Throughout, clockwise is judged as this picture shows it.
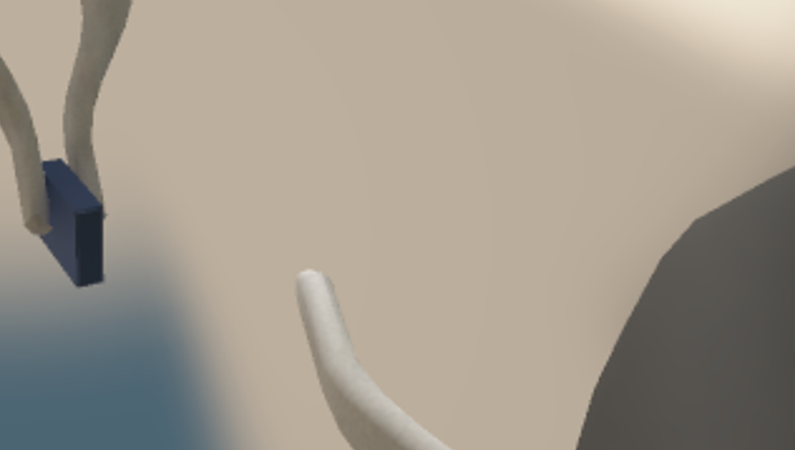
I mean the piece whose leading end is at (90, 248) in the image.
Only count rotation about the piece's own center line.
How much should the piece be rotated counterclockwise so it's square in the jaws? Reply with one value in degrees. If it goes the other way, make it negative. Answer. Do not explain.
-11
